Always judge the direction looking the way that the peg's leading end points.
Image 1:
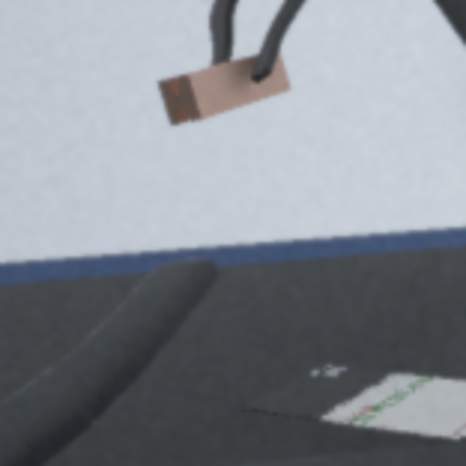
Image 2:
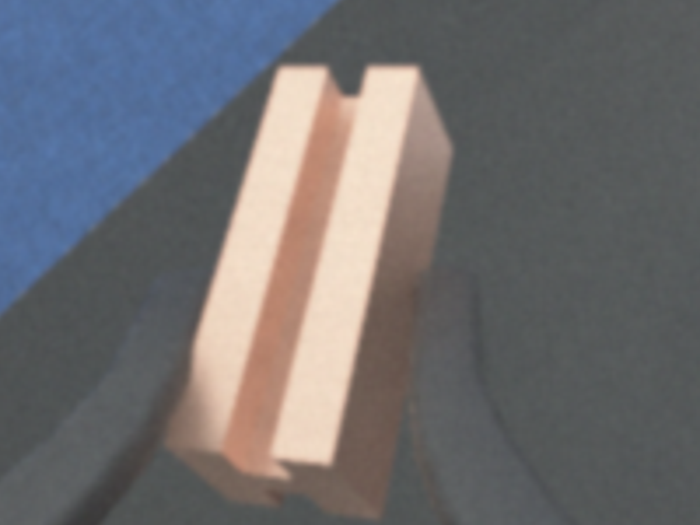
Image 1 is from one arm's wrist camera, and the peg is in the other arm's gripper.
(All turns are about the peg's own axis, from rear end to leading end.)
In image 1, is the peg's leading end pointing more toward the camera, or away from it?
toward

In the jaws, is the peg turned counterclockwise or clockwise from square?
counterclockwise
